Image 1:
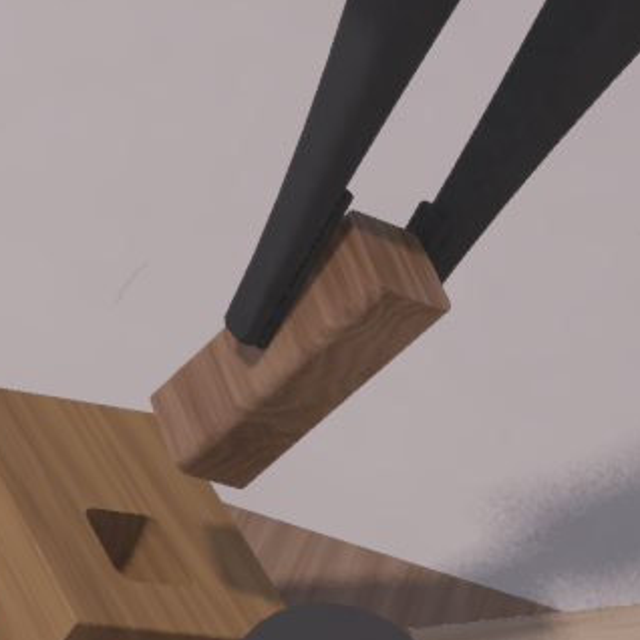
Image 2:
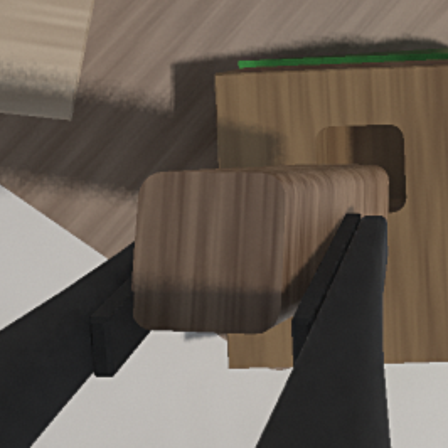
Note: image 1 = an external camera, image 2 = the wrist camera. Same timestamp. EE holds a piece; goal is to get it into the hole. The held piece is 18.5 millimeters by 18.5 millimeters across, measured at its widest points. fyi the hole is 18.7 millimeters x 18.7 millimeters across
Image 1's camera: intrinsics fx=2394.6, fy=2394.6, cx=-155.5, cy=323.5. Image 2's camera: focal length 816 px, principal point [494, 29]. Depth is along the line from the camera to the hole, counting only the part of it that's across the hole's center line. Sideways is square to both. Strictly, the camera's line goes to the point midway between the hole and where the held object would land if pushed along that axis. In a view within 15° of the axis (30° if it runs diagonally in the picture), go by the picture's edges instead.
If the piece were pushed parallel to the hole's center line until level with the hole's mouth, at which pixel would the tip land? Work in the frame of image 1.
[131, 532]
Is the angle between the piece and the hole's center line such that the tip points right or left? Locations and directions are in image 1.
Left
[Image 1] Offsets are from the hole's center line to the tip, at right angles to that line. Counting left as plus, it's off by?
2.8 mm
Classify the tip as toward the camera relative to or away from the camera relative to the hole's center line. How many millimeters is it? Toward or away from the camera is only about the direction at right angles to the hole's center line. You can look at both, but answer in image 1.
Away, 2.7 mm
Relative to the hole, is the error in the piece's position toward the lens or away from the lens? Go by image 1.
Away from the lens
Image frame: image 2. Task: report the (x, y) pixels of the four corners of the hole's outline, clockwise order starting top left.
[314, 127], [403, 123], [407, 212], [318, 215]
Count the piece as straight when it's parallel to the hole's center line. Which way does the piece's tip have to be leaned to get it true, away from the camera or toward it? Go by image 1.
Toward
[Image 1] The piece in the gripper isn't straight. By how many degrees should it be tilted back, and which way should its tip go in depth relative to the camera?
3°, tip toward the camera
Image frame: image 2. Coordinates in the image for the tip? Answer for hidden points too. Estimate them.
[337, 215]
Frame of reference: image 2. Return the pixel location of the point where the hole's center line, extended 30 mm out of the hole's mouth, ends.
[329, 202]
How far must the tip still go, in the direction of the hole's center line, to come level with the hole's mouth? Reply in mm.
23.6 mm
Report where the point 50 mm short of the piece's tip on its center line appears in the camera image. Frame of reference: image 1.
[389, 269]
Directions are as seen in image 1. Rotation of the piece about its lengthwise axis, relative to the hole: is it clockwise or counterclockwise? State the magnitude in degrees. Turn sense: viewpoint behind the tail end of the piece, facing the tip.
Clockwise, 2°
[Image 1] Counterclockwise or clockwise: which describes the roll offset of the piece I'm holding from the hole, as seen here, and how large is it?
Clockwise, 2°.
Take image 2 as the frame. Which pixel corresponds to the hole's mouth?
[360, 169]
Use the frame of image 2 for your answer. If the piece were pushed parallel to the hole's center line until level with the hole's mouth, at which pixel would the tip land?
[361, 187]
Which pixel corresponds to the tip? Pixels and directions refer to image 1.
[198, 441]
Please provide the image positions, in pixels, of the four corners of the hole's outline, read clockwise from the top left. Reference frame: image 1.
[80, 506], [157, 516], [199, 589], [121, 579]
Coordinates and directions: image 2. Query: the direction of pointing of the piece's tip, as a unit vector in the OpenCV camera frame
[0.11, 0.14, 0.98]
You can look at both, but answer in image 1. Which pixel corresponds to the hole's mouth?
[139, 547]
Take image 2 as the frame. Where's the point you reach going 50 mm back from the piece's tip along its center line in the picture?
[217, 248]
